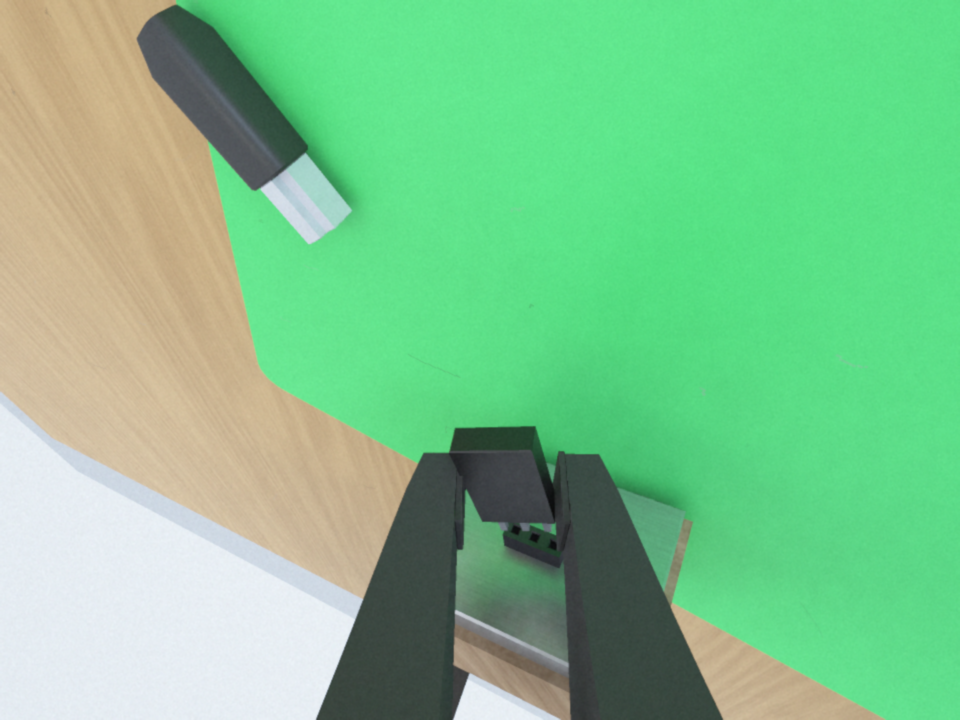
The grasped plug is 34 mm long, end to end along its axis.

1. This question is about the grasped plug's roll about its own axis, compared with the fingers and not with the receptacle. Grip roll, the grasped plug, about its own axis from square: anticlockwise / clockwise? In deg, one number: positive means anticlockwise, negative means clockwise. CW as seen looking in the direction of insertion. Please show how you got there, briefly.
Across its leading end, its midline runs from (501, 527) to (551, 528)
Square in the fingers, that would run from (501, 530) to (551, 525)
So it's rolled about 9° clockwise
Answer: -9

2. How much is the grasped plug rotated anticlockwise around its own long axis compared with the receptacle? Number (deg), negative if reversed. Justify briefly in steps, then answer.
Across its leading end, its midline runs from (501, 527) to (551, 528)
Matched to the receptacle, that would run from (503, 520) to (549, 535)
So it's rolled about 17° anticlockwise
Answer: 17

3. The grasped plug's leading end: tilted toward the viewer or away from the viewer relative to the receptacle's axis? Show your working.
Leading end at (526, 528)
30 mm back along its center line: (496, 451)
If it were straight, that would be at (520, 458)
The difference has a component of 9.2 px away from the viewer
At about 4.44 px/mm, that's 9.2 / 4.44 = 2.1 mm
Its tail end leans asin(2.1 / 30) = 4° that way, so its leading end points toward the viewer
Answer: toward

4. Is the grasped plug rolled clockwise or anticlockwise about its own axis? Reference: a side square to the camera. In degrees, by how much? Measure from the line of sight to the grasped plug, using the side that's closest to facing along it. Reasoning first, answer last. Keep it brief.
Across its leading end, its midline runs from (501, 527) to (551, 528)
Square to the camera, that would run from (502, 537) to (549, 518)
So it's rolled about 26° clockwise
Answer: clockwise, 26°

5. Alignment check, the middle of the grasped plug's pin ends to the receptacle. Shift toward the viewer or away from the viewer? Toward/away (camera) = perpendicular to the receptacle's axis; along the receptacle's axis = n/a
away

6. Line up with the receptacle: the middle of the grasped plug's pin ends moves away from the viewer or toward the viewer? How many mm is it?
away, 3.6 mm

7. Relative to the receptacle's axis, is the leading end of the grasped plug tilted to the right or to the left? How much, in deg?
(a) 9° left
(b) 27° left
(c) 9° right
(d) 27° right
c

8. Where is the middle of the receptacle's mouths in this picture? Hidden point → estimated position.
(534, 536)

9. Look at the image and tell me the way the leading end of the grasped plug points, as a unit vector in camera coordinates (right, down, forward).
[0.25, 0.69, 0.68]

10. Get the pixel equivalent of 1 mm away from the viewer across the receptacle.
3.8

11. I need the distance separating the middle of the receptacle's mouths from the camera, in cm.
15.3 cm

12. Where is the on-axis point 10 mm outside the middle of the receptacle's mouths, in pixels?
(533, 518)

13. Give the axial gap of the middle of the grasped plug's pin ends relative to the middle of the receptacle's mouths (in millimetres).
12.8 mm

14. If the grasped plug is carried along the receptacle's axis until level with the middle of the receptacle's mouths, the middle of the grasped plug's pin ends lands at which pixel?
(528, 551)
